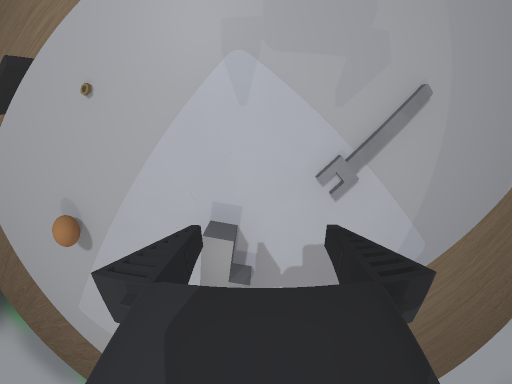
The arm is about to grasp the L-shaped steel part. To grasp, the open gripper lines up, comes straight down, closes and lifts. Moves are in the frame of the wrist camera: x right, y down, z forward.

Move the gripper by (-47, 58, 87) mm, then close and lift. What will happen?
The fingers miss it, and close on air.

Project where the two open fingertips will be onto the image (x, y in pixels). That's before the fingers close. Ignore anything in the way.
(179, 273) and (245, 277)

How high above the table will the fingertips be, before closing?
38 mm

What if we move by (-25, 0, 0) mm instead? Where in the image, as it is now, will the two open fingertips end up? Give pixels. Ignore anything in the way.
(161, 233) and (280, 236)

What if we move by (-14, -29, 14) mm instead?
(185, 183) and (296, 182)
